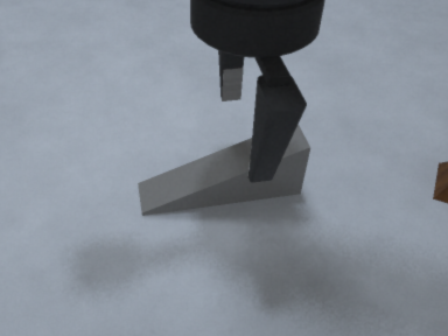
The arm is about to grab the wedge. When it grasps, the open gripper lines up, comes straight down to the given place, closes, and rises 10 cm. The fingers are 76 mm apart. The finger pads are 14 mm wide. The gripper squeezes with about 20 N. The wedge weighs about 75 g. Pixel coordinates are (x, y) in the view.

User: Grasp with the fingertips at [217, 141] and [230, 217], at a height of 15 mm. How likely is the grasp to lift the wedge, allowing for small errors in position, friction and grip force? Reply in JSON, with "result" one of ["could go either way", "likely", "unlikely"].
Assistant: {"result": "likely"}
